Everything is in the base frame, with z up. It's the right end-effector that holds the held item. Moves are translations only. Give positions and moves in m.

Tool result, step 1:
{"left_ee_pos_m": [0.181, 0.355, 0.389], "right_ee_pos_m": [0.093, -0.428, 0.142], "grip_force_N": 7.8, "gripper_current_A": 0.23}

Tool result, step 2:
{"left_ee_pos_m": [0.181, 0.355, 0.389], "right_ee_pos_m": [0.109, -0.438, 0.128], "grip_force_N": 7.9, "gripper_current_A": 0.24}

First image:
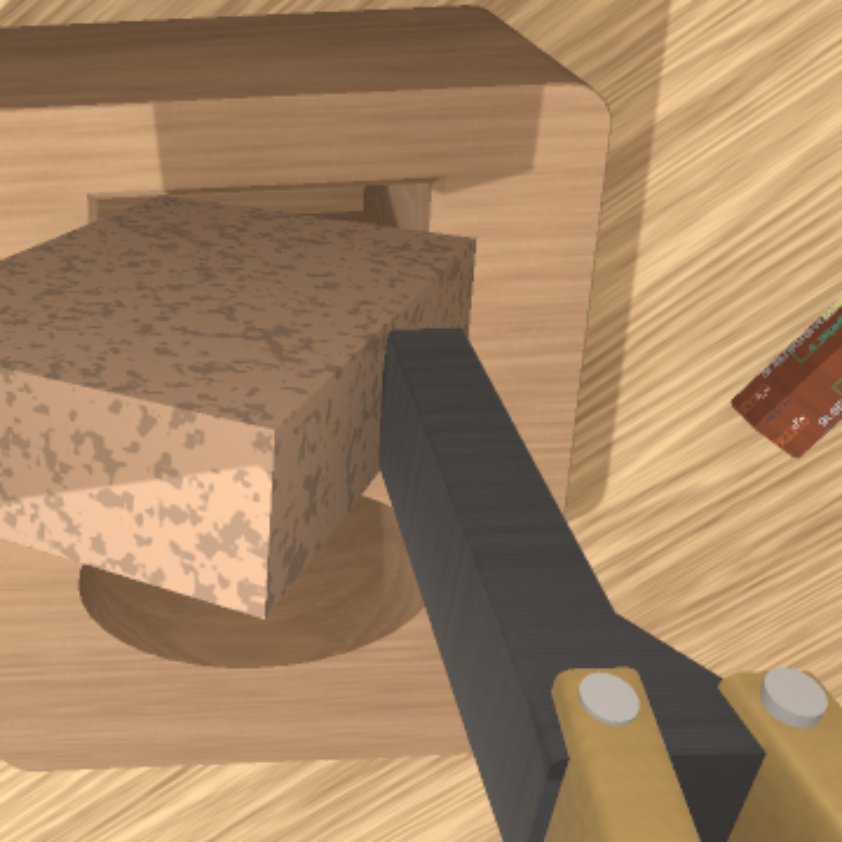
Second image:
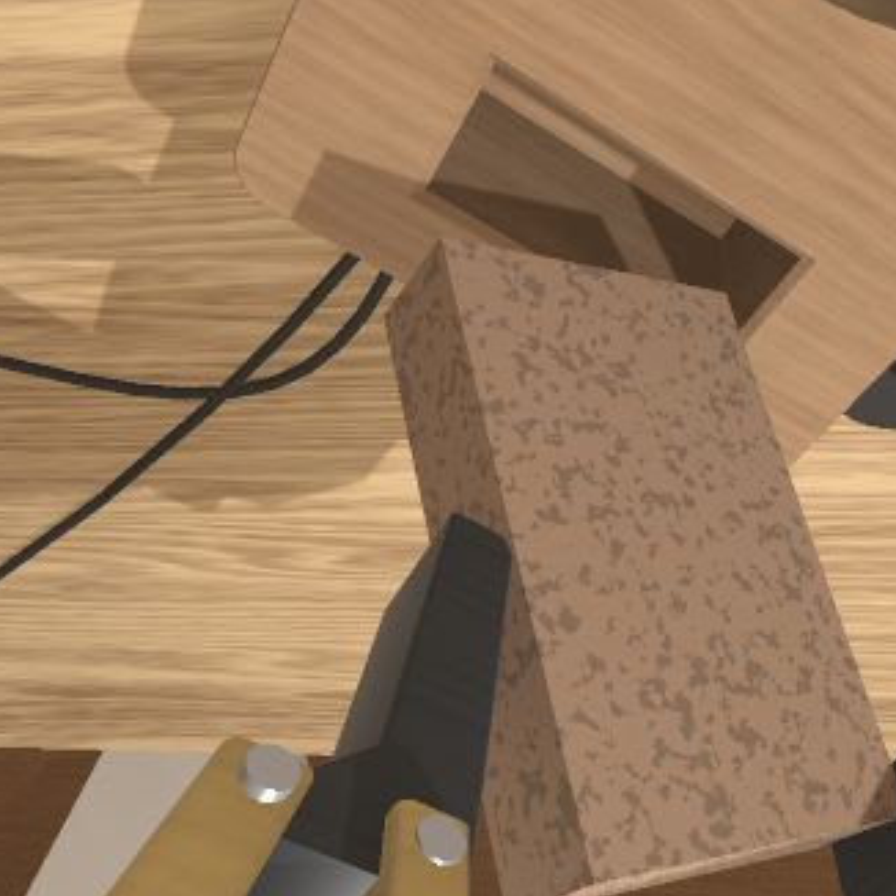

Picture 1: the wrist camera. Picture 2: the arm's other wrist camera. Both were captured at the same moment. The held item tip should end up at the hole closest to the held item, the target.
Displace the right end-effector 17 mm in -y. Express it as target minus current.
[0.000, -0.017, 0.000]

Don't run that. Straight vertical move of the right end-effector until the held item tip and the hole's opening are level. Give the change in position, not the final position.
[0.000, 0.000, -0.019]

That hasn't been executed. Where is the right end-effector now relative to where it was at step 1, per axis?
[0.016, -0.010, -0.014]

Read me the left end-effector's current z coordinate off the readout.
0.389
